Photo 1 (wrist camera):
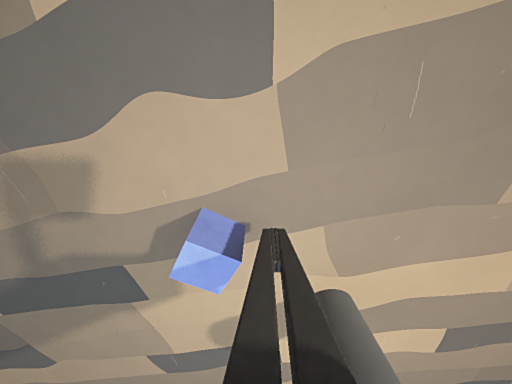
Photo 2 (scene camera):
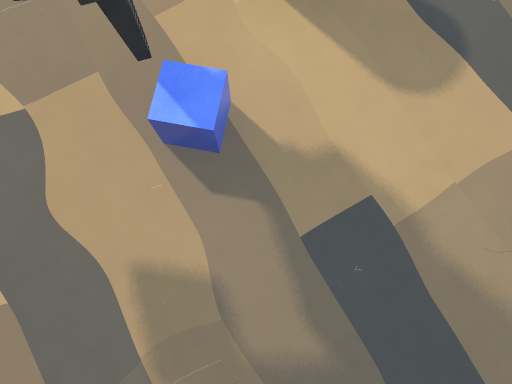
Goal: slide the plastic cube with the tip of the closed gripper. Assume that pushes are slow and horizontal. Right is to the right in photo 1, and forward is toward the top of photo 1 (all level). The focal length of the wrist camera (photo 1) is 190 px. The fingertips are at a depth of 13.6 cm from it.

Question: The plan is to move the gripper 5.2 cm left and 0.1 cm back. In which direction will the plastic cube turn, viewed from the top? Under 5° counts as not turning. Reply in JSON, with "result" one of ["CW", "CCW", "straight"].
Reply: {"result": "CCW"}

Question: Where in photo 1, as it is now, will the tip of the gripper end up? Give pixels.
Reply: (201, 232)

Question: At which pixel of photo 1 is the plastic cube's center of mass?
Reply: (210, 249)
